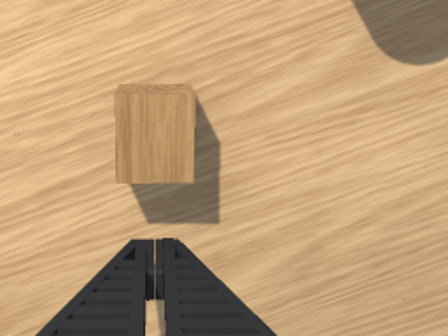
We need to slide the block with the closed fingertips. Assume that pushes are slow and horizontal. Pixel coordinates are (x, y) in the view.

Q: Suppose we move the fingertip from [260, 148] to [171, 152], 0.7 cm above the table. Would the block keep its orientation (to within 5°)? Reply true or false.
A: false
